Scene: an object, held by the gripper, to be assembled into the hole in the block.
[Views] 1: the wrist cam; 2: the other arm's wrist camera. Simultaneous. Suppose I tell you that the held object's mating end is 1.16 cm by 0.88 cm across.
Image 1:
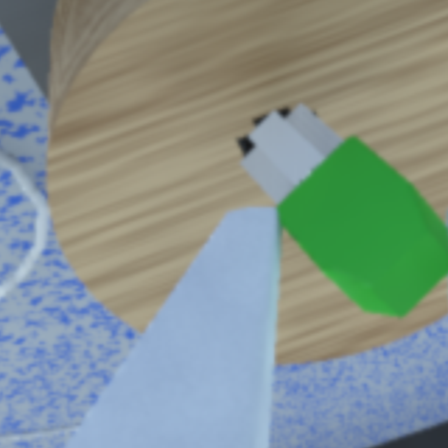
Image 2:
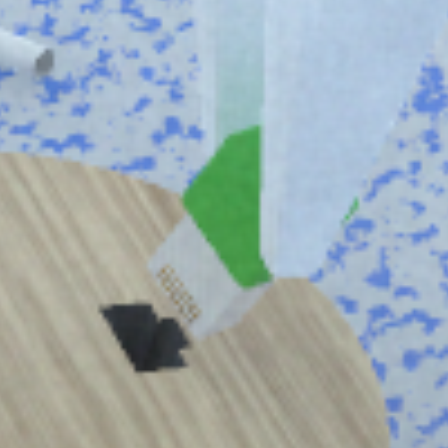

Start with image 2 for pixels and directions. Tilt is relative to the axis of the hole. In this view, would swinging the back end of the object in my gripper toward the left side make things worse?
No
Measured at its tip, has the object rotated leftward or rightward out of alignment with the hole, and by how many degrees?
Leftward, 12°
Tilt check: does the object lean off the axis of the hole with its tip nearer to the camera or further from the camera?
Further
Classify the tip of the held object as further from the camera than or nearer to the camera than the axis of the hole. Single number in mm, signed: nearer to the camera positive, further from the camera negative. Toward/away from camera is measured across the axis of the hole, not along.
-2
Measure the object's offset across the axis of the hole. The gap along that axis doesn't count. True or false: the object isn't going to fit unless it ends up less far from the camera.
True
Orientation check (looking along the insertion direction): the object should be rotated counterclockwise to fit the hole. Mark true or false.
False
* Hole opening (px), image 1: (283, 143)
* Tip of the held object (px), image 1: (283, 146)
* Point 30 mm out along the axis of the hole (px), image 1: (322, 285)
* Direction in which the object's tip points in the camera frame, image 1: [-0.49, -0.50, 0.71]
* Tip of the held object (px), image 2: (190, 295)
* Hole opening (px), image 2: (142, 337)
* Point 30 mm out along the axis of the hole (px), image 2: (210, 150)
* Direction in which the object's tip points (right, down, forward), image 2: [-0.54, 0.52, 0.66]
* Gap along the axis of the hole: 7 mm
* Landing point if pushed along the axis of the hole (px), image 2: (175, 335)
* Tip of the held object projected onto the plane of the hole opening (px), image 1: (275, 119)
